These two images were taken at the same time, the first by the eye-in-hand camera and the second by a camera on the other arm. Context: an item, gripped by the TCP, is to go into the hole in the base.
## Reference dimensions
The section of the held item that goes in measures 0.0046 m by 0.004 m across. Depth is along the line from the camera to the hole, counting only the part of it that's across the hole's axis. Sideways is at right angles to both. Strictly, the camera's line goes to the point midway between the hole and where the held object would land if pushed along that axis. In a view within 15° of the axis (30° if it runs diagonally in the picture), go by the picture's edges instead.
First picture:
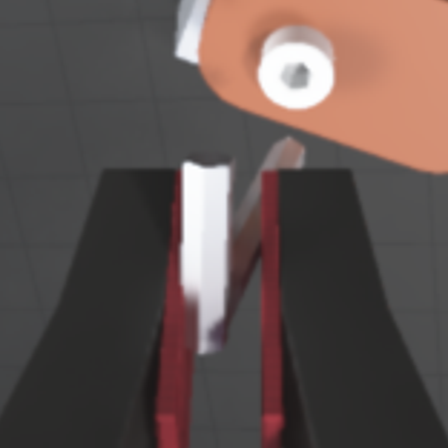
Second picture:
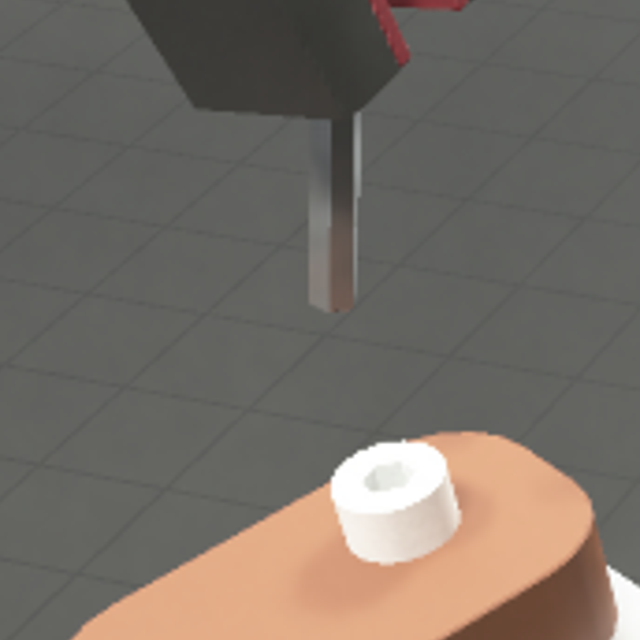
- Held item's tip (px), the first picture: [289, 152]
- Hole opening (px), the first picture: [296, 77]
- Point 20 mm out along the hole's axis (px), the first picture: [290, 150]
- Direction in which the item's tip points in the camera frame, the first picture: [0.20, -0.27, 0.94]
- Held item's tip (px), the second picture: [332, 301]
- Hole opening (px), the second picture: [387, 474]
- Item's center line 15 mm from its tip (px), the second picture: [334, 163]
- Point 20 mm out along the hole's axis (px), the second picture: [334, 303]
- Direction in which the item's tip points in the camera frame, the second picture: [-0.16, 0.79, 0.60]
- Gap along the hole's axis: 20.1 mm
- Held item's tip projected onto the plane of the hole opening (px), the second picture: [385, 473]
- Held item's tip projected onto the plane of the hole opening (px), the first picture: [295, 78]
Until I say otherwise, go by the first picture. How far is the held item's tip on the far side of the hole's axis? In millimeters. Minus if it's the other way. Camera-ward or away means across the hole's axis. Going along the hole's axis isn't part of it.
+0.3
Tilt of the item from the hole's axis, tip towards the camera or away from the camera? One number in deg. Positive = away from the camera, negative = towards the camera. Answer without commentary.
+12
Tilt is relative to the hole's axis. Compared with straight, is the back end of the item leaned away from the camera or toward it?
Toward the camera
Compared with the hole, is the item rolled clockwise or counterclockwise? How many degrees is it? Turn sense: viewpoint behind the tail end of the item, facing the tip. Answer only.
Counterclockwise, 19°
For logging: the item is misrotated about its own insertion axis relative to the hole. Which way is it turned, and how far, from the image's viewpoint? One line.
counterclockwise 19 degrees
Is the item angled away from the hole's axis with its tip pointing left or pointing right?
Right
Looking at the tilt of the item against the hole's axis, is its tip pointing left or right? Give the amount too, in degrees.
Right, 8°
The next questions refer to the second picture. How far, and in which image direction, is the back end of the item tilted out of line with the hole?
14° to the right
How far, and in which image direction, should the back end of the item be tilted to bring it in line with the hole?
14° to the left
